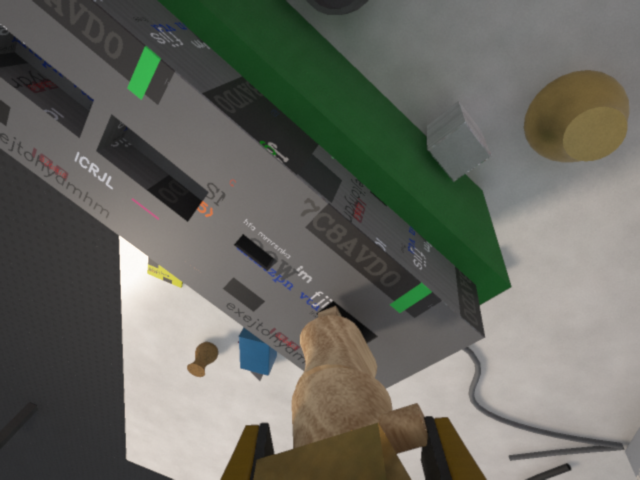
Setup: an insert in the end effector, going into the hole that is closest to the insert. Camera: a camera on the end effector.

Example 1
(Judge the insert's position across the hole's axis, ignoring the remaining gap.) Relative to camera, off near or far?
Near
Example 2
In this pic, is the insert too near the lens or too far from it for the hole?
Too near
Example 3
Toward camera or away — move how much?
0.9 mm away from the camera.
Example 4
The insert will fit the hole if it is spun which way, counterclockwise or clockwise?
counterclockwise
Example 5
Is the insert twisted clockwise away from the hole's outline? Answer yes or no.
Yes
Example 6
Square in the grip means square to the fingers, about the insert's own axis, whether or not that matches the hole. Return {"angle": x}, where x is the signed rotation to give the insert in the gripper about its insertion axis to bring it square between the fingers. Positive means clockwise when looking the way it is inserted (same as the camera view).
{"angle": 21.4}
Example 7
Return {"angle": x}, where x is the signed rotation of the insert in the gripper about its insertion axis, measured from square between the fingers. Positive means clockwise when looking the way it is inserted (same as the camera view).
{"angle": -21.4}
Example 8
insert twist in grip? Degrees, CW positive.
-21.4°
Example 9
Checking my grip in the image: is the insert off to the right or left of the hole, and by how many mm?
Left, 3.0 mm
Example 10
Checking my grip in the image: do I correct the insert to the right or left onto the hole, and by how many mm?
Right, 3.0 mm
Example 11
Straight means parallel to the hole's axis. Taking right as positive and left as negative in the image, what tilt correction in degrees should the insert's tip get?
11.4°
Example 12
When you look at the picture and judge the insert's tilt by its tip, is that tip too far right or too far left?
The tip is too far left.
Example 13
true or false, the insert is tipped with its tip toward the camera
false
